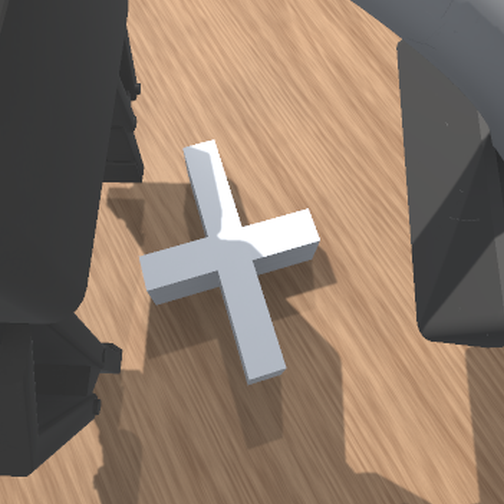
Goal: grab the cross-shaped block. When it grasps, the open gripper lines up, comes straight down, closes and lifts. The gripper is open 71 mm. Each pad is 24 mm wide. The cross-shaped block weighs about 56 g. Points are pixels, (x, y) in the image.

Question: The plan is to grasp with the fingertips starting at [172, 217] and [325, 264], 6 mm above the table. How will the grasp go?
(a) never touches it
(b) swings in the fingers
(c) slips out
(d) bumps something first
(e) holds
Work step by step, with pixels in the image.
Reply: Way in: clear.
The fingers overlap it by 22 mm from their tips.
Width at the pads: 57 mm
Once gripped, the pads press on it about 15° from head-on.
Weight: about 56 g
Center of mass: [230, 258], 13 mm horizontally from the middle of where it's gripped
The pads can hold that.
Answer: e
